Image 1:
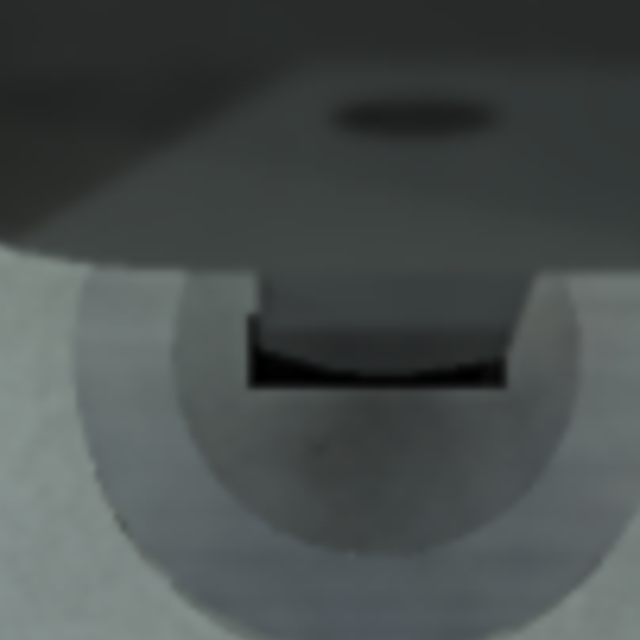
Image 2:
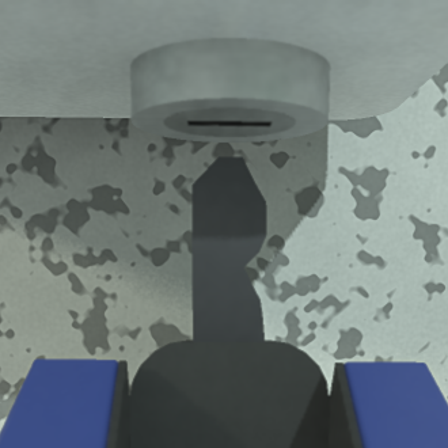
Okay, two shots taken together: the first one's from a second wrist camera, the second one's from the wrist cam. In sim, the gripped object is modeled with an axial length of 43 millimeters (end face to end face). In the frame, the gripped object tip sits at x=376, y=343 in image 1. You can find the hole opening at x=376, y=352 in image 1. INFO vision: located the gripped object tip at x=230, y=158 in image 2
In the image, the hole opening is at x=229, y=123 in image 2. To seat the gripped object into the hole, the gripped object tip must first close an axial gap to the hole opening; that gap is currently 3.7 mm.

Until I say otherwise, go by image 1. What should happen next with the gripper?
It's lined up and straight, so guide it straight in.
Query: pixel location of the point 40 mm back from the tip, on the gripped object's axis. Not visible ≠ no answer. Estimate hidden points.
x=418, y=38
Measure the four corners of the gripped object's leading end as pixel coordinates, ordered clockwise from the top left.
x=339, y=314, x=413, y=315, x=414, y=371, x=339, y=371
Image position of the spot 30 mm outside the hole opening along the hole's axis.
x=408, y=161
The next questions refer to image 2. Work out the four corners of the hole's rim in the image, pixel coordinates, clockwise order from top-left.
x=187, y=120, x=272, y=121, x=270, y=126, x=187, y=125
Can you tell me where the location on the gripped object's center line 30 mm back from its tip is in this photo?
x=229, y=424
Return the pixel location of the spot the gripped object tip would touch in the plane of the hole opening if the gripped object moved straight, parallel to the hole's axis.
x=230, y=122
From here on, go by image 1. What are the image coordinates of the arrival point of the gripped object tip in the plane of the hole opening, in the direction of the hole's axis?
x=373, y=361
